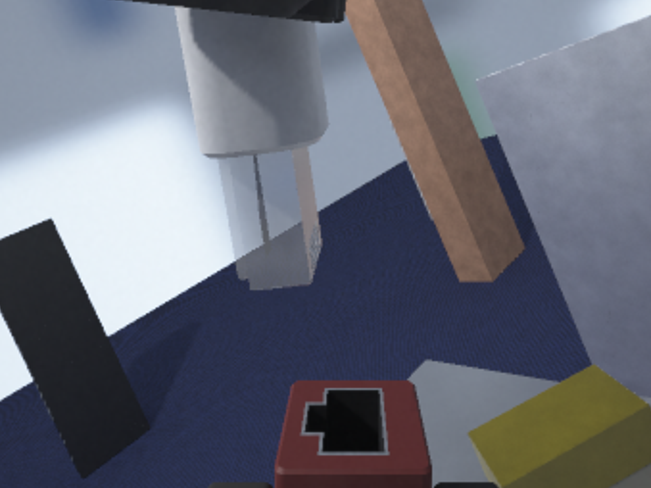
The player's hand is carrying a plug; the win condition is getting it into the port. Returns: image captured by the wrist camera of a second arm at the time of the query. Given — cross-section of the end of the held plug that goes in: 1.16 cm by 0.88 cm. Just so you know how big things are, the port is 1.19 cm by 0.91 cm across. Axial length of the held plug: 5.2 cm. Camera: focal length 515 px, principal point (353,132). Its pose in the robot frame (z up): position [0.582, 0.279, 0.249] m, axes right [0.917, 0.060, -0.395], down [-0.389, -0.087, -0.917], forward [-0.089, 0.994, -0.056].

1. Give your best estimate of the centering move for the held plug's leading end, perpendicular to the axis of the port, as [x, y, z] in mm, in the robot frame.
[6.8, 0.8, -3.0]
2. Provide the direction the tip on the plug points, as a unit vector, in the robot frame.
[-0.28, 0.07, -0.96]
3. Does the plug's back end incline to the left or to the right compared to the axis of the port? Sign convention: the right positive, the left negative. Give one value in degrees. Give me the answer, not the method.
-8
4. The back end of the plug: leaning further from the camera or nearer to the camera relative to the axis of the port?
nearer
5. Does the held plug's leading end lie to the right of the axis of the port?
no
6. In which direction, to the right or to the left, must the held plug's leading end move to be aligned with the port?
right
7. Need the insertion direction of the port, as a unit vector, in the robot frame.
[-0.40, -0.01, -0.92]
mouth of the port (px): (353,418)
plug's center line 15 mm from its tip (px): (270,141)
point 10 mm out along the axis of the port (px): (353,338)
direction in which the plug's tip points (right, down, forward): [0.13, 0.98, 0.14]
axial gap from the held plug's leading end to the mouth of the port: 19.0 mm
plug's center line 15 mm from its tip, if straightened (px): (288,139)
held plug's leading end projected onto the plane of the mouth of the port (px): (291,420)
